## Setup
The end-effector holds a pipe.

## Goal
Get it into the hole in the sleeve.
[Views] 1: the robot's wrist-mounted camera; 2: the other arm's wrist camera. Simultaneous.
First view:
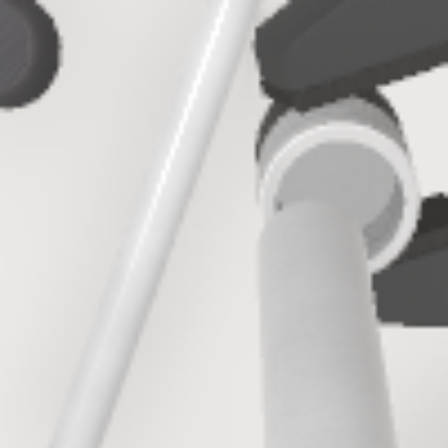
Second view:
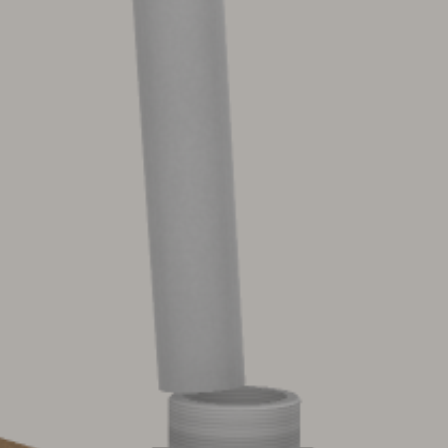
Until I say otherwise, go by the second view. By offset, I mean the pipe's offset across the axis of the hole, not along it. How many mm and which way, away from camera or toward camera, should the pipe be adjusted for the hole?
4.0 mm toward the camera.

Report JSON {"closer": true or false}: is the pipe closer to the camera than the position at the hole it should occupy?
{"closer": false}

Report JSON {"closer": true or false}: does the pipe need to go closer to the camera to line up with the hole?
{"closer": true}

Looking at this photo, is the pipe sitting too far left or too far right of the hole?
It's sitting too far left.

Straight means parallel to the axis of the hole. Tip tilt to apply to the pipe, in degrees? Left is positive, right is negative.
+4°

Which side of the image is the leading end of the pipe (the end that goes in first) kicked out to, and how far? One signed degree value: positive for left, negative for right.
-4°
